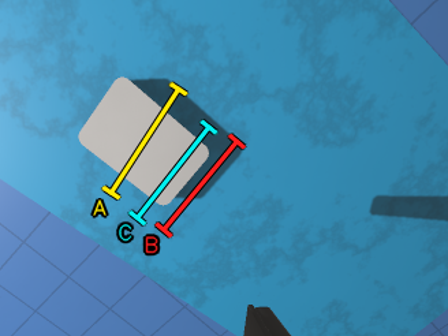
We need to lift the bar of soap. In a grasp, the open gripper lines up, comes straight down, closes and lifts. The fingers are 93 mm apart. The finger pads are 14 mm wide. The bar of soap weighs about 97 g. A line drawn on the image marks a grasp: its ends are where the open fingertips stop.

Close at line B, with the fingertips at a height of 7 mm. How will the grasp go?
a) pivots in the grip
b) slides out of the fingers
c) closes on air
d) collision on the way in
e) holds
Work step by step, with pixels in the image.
Open fingertips: (163, 229) and (237, 141)
Way in: clear.
Between the pads: nothing. They close 8 mm to the side of it.
Answer: c
